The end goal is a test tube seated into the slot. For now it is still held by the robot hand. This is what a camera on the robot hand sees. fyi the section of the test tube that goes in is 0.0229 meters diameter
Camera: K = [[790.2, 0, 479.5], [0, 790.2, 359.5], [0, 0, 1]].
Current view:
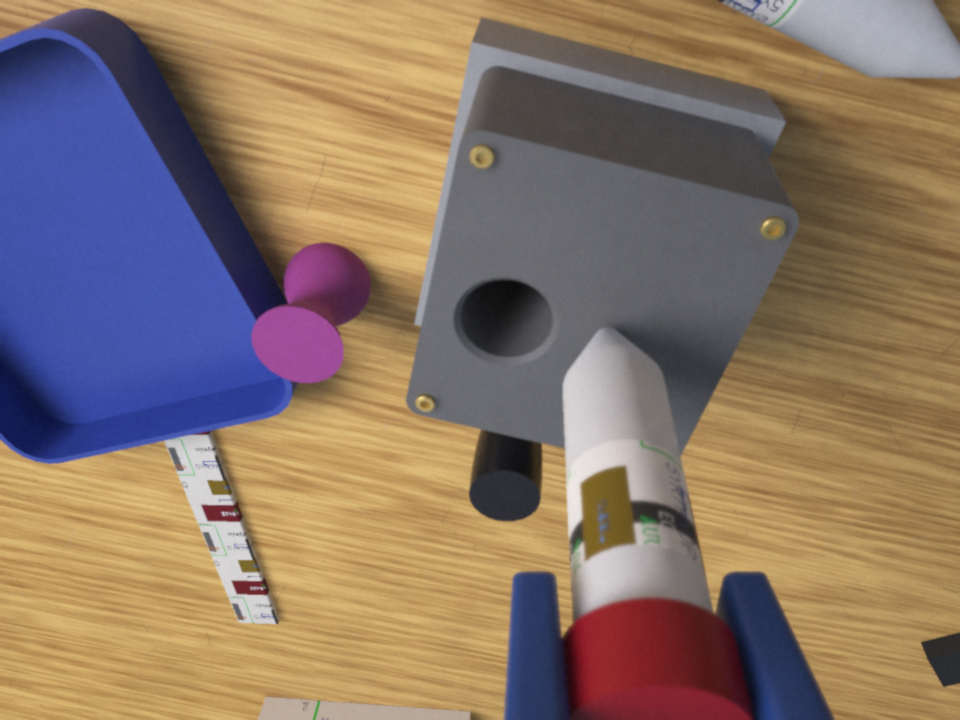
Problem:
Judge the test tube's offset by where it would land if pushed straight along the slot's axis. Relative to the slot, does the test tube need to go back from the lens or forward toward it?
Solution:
Forward toward the lens, 2.4 mm.
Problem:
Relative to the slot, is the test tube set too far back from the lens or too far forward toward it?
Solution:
Too far back from the lens, 2.4 mm.
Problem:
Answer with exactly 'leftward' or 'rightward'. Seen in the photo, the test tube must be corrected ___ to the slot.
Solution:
leftward
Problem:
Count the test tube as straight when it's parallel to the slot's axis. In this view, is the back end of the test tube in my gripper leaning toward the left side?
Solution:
No
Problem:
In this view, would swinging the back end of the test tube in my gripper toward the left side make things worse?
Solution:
No
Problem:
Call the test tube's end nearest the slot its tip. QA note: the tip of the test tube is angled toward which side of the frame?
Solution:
Left
